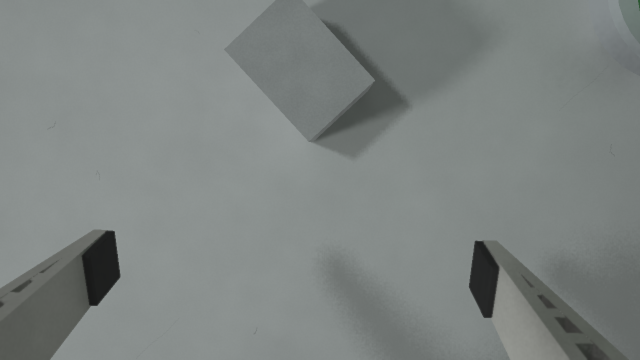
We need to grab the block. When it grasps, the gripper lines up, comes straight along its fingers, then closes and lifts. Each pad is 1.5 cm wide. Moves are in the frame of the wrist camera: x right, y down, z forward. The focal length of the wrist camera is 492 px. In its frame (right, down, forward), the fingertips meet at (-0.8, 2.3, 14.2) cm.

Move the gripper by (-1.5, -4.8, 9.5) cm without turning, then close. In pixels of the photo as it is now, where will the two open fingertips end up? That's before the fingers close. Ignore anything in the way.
(168, 125) and (379, 130)

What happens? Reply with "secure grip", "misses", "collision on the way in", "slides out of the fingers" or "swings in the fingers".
slides out of the fingers

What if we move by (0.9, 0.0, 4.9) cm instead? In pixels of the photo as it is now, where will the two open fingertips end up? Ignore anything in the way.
(192, 234) and (454, 242)

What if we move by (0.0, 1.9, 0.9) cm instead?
(130, 309) and (461, 319)

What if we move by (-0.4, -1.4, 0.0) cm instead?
(105, 204) and (457, 213)

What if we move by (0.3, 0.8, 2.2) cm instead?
(155, 268) and (461, 277)
